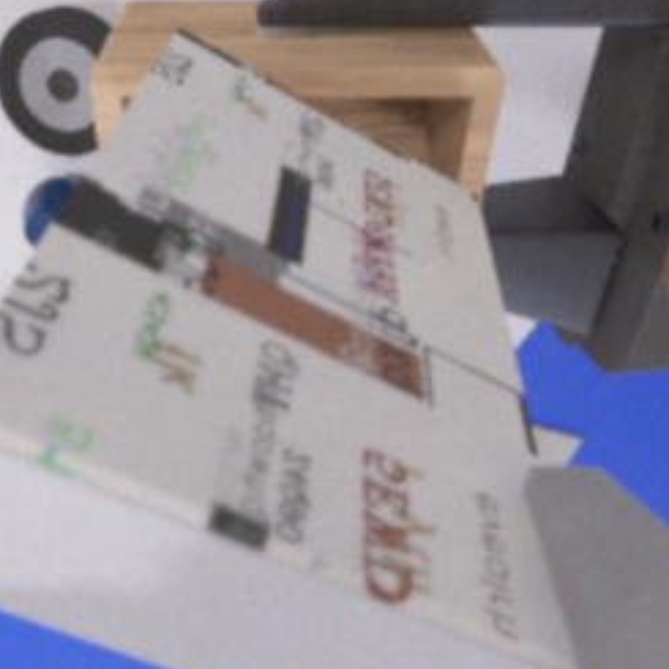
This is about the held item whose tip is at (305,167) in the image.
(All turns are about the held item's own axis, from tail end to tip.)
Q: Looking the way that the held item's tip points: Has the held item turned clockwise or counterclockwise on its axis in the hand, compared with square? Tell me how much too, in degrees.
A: clockwise, 26 degrees

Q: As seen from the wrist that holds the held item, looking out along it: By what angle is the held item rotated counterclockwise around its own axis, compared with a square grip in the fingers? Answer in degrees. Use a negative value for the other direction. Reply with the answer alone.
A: -26
